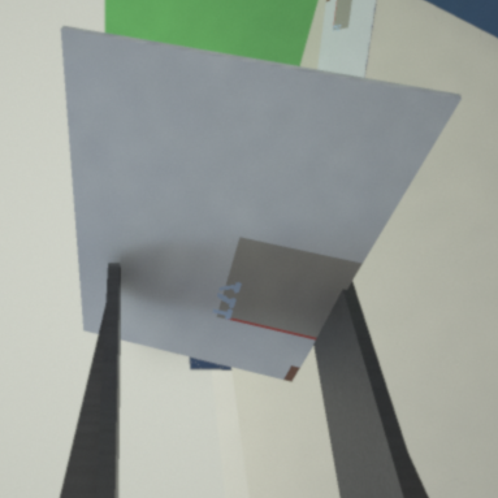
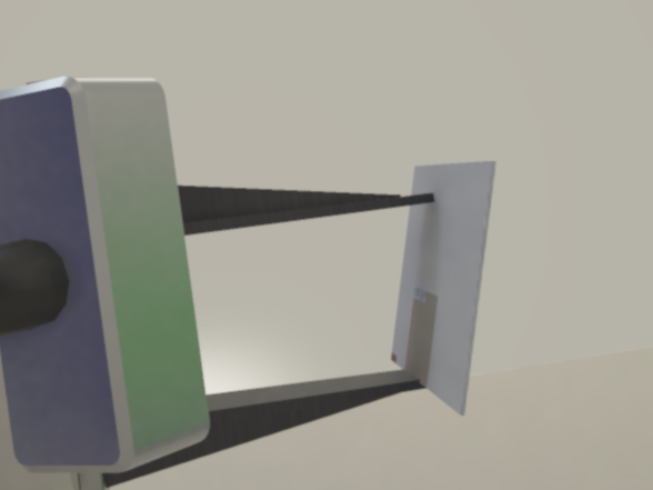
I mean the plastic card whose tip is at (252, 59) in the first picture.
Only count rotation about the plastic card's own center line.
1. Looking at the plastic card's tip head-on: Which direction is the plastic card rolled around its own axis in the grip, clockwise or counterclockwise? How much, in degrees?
clockwise, 14 deg
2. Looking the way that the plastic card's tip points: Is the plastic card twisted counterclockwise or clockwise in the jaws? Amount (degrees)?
counterclockwise, 14 deg
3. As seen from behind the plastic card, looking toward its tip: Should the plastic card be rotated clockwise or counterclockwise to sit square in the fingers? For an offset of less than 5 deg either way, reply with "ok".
clockwise
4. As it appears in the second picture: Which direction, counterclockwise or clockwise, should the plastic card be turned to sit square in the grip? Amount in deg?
counterclockwise, 14 deg
